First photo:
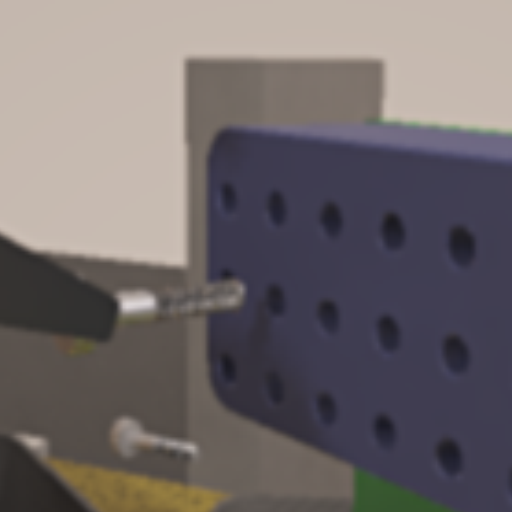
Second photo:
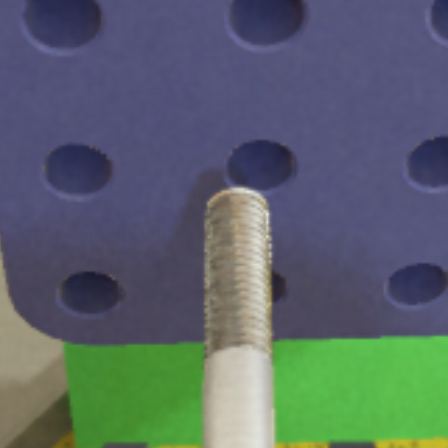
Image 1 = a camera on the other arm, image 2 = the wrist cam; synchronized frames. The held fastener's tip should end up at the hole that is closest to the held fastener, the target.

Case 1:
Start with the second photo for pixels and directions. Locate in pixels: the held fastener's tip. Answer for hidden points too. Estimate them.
(237, 208)
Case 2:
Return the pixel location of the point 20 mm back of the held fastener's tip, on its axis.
(238, 332)
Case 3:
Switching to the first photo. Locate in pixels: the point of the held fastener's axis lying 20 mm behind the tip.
(167, 303)
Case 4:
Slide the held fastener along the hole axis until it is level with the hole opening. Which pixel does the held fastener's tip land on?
(267, 292)
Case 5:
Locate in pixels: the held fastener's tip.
(237, 295)
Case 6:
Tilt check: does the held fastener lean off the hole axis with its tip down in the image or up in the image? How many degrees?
1° up
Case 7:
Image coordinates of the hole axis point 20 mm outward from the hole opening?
(208, 309)
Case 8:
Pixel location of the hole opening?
(274, 301)
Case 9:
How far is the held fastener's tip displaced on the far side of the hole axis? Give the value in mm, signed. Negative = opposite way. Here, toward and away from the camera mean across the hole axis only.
3.0
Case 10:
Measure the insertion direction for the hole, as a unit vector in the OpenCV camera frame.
[0.82, -0.17, 0.55]
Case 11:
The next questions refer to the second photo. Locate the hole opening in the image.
(260, 168)
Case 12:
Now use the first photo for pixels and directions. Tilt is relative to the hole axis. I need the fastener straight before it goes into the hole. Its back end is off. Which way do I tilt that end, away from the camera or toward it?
Toward the camera.
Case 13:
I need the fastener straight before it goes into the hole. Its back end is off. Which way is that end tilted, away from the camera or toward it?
Away from the camera.
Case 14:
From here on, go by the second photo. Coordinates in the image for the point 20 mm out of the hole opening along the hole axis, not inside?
(270, 281)
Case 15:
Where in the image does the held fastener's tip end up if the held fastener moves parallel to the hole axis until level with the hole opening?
(233, 158)
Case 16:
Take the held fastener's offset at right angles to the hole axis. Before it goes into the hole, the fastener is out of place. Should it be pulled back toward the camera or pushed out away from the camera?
Pushed out
